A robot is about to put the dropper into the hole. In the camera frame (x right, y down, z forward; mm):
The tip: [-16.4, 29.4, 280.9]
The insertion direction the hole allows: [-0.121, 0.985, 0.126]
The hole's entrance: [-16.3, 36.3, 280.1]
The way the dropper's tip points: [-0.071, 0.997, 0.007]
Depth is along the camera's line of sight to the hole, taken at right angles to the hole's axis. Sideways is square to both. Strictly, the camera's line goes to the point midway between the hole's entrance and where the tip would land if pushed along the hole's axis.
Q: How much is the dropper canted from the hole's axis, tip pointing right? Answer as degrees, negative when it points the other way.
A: 3

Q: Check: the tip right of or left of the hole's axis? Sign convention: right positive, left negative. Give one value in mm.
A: -0.9

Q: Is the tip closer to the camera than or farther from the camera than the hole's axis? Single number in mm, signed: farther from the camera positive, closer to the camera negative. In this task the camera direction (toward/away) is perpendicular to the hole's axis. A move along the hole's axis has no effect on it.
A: 1.8

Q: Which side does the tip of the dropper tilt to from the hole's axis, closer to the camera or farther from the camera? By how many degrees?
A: closer, 7°
